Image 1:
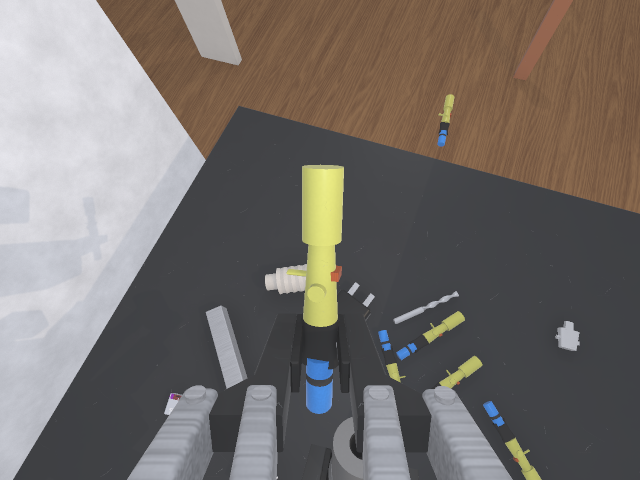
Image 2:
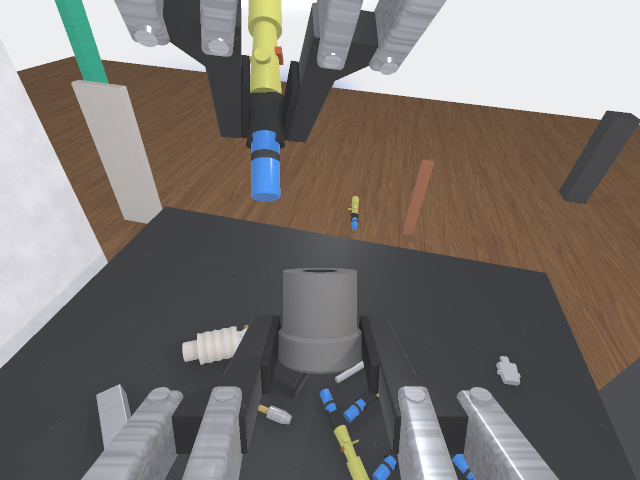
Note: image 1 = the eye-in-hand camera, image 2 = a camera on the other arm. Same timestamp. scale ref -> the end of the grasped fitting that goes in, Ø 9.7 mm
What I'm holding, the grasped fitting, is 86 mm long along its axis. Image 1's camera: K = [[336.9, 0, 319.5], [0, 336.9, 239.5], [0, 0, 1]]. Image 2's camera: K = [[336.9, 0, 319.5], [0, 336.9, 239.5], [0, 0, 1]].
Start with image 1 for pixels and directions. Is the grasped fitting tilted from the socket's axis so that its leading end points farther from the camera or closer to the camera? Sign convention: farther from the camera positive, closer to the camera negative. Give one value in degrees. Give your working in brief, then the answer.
Leading end at [318, 403]
50 mm back along its center line: [321, 280]
If it were straight, that would be at [319, 295]
The difference has a component of 16.8 px farther from the camera
At about 1.93 px/mm, that's 16.8 / 1.93 = 8.7 mm
Its rear end leans asin(8.7 / 50) = 10° that way, so its leading end points closer to the camera
Final answer: -10
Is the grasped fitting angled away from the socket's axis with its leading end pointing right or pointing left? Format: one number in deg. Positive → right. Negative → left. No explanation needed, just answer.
1
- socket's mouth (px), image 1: [364, 444]
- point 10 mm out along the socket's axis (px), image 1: [366, 429]
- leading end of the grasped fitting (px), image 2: [265, 197]
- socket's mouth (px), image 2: [319, 270]
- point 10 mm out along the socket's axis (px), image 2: [319, 241]
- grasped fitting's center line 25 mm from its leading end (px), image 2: [265, 128]
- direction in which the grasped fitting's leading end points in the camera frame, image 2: [0.03, 0.98, -0.18]
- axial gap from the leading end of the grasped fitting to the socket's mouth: 24.8 mm
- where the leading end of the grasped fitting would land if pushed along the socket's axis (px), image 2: [265, 271]
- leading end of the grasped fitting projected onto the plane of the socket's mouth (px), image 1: [318, 443]
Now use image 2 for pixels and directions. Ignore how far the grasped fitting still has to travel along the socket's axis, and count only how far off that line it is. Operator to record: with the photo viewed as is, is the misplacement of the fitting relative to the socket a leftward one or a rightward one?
Leftward
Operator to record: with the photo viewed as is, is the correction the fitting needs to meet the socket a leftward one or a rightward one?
Rightward
